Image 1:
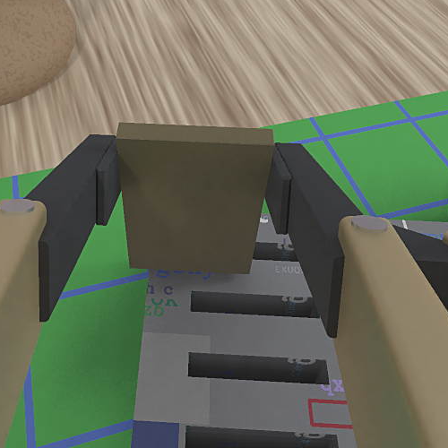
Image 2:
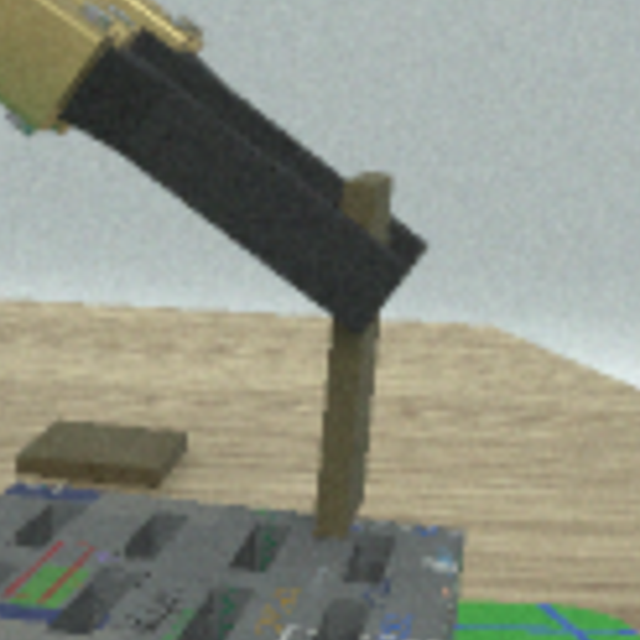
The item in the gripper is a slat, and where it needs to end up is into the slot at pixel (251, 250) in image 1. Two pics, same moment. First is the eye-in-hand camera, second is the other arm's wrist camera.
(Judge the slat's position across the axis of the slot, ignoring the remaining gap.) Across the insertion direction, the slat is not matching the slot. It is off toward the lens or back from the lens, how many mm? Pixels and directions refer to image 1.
Toward the lens, 8.0 mm.
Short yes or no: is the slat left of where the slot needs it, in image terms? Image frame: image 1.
Yes
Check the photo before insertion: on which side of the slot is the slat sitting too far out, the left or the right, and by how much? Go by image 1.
The left, 16.2 mm
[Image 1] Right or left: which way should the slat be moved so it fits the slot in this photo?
right
